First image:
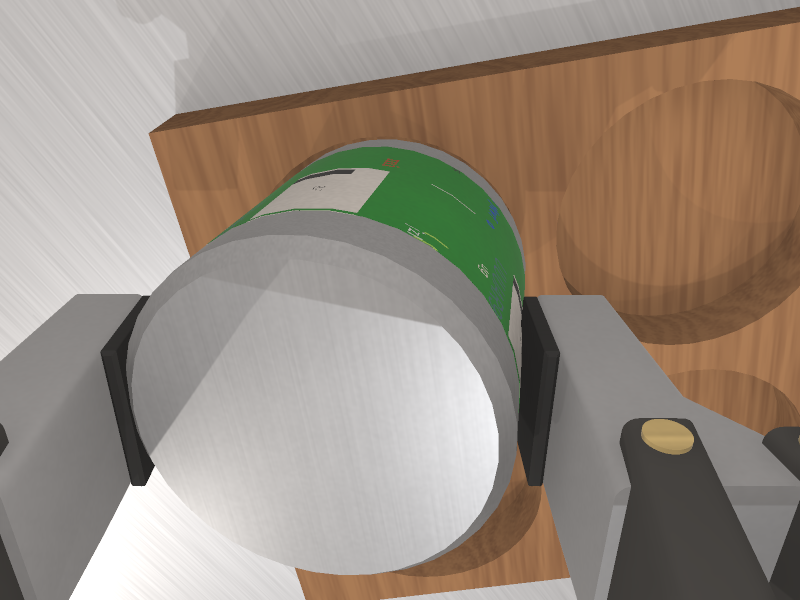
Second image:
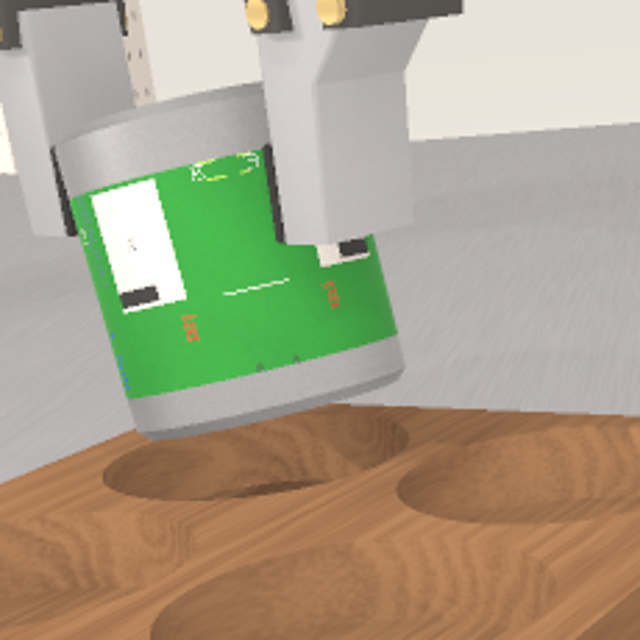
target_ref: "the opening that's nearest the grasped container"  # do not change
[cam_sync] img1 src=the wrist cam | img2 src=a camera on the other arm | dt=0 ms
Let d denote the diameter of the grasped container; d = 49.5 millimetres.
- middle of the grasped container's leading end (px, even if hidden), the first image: (393, 267)
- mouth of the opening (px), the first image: (385, 272)
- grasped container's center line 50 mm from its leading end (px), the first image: (315, 420)
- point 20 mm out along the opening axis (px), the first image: (383, 319)
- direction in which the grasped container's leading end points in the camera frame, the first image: [0.19, -0.42, 0.89]
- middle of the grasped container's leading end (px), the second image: (275, 408)
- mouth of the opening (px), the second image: (257, 454)
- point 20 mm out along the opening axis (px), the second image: (239, 344)
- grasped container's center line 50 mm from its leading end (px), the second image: (199, 126)
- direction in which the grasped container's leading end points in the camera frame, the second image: [0.22, 0.94, 0.25]
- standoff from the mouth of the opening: 7 mm
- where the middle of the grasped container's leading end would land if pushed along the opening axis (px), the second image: (281, 448)
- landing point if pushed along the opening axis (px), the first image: (394, 252)

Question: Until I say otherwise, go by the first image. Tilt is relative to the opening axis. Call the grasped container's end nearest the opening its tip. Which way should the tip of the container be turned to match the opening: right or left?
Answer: Left

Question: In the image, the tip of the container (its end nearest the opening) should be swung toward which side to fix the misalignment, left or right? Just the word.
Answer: left

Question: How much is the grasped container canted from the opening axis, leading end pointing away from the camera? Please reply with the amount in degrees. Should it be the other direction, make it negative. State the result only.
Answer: 1

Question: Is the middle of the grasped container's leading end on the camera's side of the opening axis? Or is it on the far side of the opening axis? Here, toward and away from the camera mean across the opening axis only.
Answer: camera's side

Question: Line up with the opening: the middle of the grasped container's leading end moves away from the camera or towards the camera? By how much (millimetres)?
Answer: away, 4 mm

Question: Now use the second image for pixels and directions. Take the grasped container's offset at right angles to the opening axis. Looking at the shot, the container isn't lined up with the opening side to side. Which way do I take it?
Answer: Left

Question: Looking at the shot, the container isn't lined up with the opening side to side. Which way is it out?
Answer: Right

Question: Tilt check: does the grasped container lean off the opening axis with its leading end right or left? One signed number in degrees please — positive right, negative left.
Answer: 6

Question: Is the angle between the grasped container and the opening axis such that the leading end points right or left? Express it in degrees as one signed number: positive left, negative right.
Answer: -6
